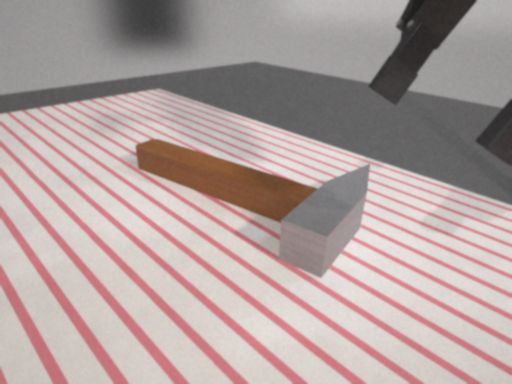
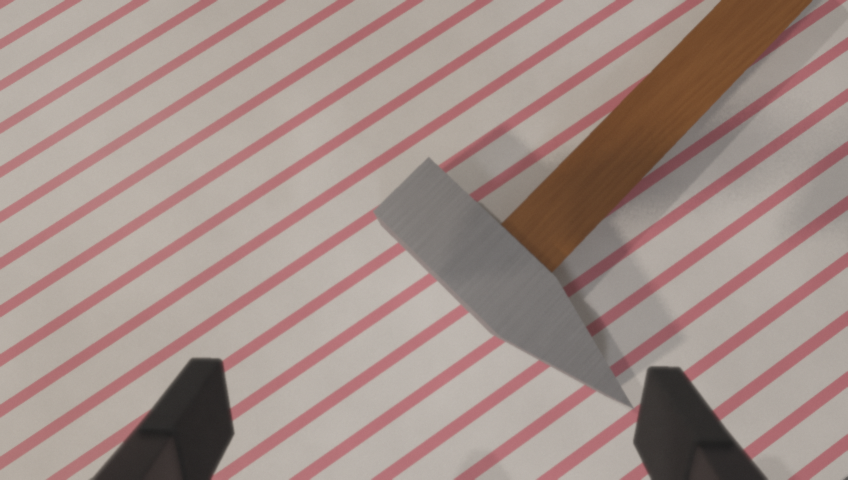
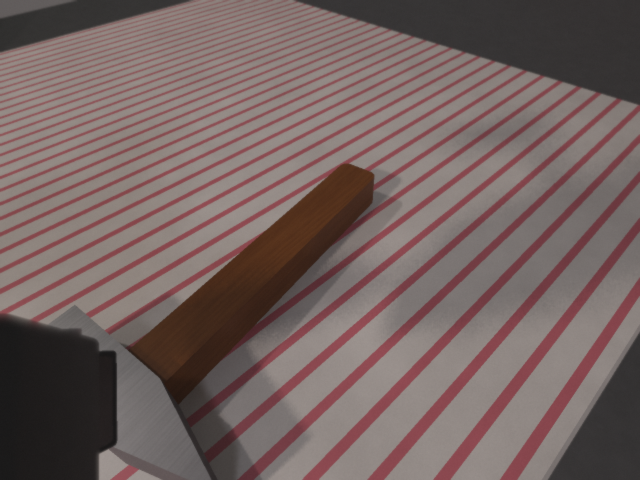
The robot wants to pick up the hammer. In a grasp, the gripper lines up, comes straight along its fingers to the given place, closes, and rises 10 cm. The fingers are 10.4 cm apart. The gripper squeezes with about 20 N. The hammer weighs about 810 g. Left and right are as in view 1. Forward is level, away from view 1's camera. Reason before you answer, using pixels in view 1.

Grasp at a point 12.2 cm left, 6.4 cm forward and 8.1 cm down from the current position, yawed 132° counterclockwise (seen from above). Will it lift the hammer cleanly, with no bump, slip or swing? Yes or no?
Open fingertips: (182, 209) and (266, 166)
Their height above the table: 1.3 cm
Way in: clear.
The fingers overlap it by 1.8 cm from their tips.
Width at the pads: 3.2 cm
Once gripped, the pads press on it about 10° from head-on.
Weight: about 810 g
Center of mass: (320, 211)
That's more twist than the pads can resist.
Answer: No
